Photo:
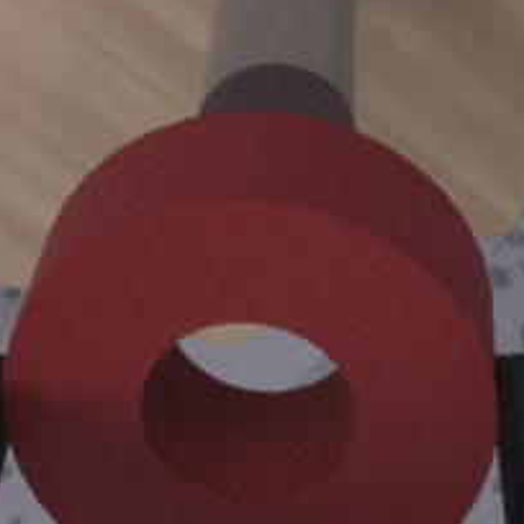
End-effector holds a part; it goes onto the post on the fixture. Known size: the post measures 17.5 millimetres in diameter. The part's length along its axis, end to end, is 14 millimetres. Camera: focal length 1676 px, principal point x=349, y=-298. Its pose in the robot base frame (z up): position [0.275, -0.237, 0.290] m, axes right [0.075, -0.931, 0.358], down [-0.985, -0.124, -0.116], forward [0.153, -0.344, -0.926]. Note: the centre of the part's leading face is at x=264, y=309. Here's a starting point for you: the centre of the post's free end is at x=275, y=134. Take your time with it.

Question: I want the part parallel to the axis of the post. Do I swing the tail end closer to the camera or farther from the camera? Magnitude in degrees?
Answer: Farther, 0.4°

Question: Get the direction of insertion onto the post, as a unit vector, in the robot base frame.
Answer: [0.46, -0.29, -0.84]

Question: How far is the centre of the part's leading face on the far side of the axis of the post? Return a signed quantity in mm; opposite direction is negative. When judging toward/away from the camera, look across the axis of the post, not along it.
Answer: 0.1

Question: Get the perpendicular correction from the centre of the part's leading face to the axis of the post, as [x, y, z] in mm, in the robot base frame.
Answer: [0.1, 0.2, 0.0]

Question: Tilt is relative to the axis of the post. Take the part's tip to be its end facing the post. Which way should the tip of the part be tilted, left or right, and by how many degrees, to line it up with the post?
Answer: Left, 3.1 degrees

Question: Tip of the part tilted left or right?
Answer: Right

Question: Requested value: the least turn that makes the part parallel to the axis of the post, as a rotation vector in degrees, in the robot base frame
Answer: [3, 0, 1]

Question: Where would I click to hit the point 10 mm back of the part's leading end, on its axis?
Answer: x=252, y=384

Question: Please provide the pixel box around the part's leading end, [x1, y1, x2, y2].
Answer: [38, 109, 492, 492]

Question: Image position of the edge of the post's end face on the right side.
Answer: x=355, y=139

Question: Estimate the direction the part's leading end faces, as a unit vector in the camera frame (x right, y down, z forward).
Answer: [0.05, -0.31, 0.95]

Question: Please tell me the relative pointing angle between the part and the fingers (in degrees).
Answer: 3.1°

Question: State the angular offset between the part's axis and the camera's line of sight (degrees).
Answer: 38.1°

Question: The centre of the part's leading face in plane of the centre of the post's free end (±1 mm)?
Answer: No

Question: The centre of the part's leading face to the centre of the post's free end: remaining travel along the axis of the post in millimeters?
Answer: 28.6 mm

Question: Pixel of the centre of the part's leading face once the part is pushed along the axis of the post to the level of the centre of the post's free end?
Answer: x=277, y=135
